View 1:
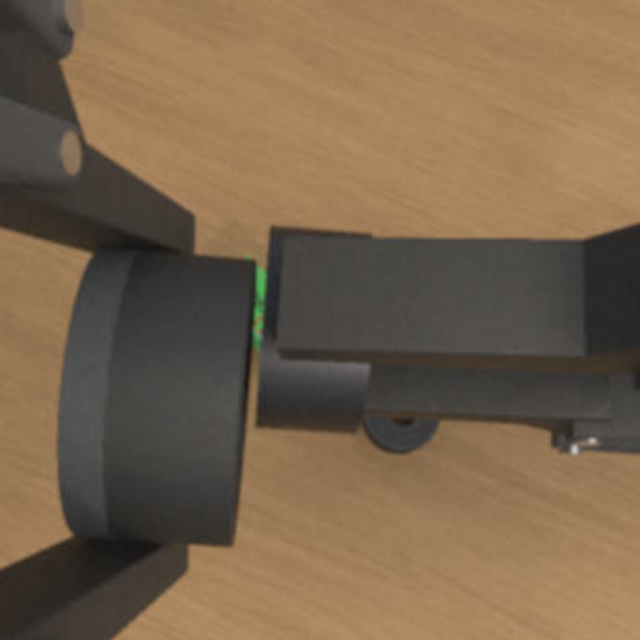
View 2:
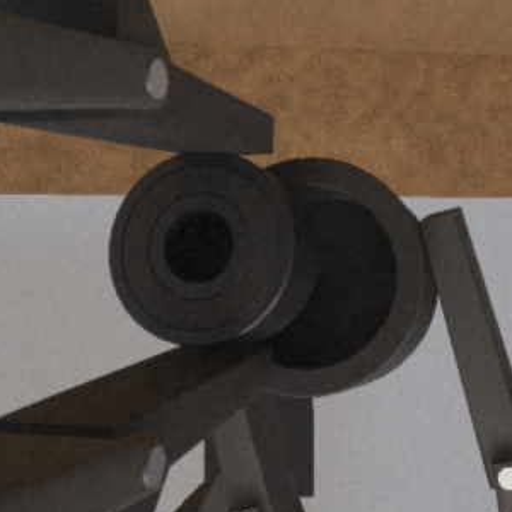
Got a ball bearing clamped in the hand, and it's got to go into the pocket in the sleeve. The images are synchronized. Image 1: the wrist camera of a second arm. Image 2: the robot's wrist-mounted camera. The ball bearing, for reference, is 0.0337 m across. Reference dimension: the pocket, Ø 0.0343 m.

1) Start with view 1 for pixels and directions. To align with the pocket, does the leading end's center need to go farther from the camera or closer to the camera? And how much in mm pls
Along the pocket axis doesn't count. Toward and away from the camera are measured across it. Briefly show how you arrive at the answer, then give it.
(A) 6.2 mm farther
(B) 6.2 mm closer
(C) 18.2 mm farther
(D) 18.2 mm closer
View 1: leading end at (262, 326), pocket at (245, 402)
View 2: leading end at (234, 255), pocket at (305, 274)
Let g be the gap along the axis, d the offset away from view 1's camera, and s the offset downward in view 1
s ≈ -12.5 mm
In view 1 it looks 1.7 mm out along the axis: 1.0 g + 0.03 d = 1.7
In view 2 it looks -0.1 mm across the axis (down is positive): -0.9 d - 0.44 s = -0.1
Solving: g = 1.5 mm, d = 6.2 mm
Answer: B
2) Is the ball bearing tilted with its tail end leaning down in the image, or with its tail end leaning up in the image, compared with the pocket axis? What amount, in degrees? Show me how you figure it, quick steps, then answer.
Leading end at (262, 326)
10 mm back along its center line: (322, 331)
If it were straight, that would be at (322, 331)
The difference has a component of 0.4 px up in the image
At about 5.98 px/mm, that's 0.4 / 5.98 = 0.1 mm
Its tail end leans asin(0.1 / 10) = 1° that way, so its leading end points down in the image
Answer: 1 degree up
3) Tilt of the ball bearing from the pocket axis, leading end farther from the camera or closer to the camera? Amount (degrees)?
1 degree closer
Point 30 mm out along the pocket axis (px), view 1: (432, 416)
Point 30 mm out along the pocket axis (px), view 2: (250, 260)
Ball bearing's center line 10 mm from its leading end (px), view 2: (214, 250)
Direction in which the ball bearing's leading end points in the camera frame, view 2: [0.20, 0.16, 0.97]
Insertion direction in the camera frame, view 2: [0.19, 0.16, 0.97]
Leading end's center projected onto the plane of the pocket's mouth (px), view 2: (237, 256)
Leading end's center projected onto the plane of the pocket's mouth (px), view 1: (252, 326)
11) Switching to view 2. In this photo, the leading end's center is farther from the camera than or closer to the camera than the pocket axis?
Farther
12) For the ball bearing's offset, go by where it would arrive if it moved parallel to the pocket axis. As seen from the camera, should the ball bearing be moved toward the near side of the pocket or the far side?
near
